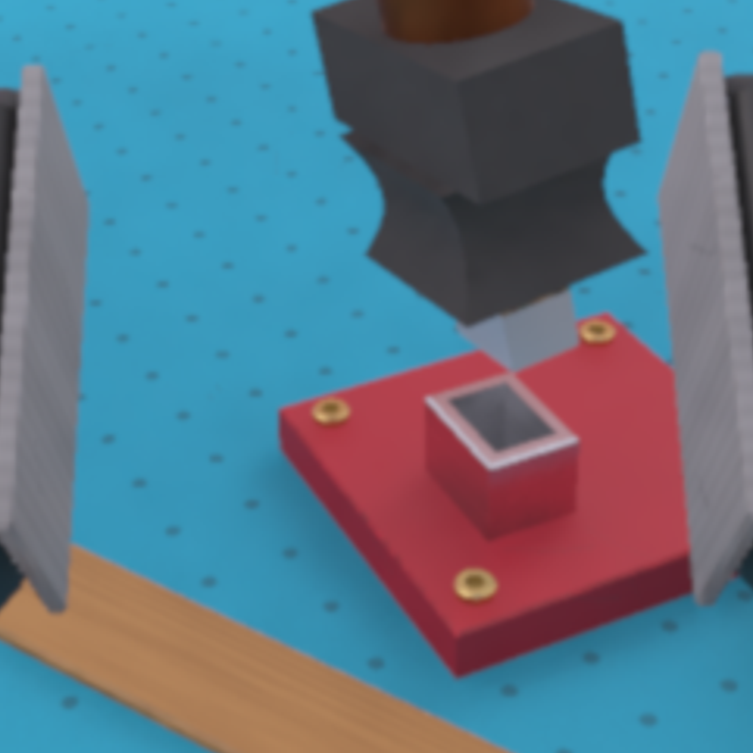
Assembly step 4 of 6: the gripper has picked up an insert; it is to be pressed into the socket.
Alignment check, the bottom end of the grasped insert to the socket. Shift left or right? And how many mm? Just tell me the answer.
left, 1.7 mm

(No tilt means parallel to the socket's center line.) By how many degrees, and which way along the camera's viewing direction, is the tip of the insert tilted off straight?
5° toward the camera

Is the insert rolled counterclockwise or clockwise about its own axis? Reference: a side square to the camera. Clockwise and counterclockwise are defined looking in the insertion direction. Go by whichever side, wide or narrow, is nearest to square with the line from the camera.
counterclockwise

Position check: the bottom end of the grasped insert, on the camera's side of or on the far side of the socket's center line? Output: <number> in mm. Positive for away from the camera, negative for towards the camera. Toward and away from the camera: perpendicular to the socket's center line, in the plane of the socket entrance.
-21.3
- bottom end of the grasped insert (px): (518, 340)
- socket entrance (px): (500, 416)
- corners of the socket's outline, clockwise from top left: (446, 399), (505, 381), (557, 433), (495, 453)
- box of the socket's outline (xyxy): [446, 381, 557, 453]
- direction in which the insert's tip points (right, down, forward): [0.20, 0.90, 0.39]
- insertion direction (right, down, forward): [0.02, 0.87, 0.49]
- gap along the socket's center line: 25.5 mm
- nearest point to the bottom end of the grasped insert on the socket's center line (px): (505, 240)
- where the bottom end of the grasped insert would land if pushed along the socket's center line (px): (511, 526)
